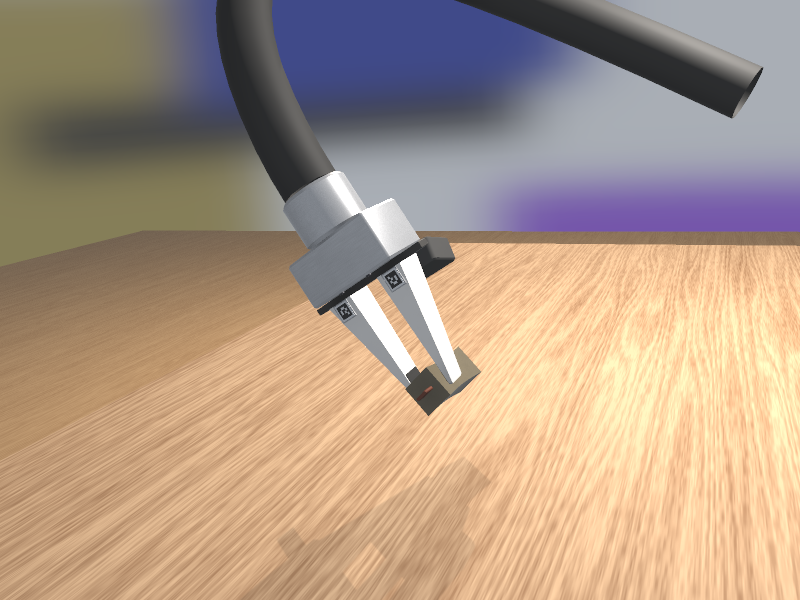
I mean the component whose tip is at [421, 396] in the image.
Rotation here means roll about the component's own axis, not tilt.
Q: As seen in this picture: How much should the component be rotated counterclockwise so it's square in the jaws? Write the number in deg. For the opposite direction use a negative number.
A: -15
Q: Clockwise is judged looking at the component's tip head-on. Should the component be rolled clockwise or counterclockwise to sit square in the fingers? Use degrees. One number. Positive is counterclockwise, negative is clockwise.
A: -15
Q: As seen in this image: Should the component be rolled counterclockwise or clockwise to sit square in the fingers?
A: clockwise
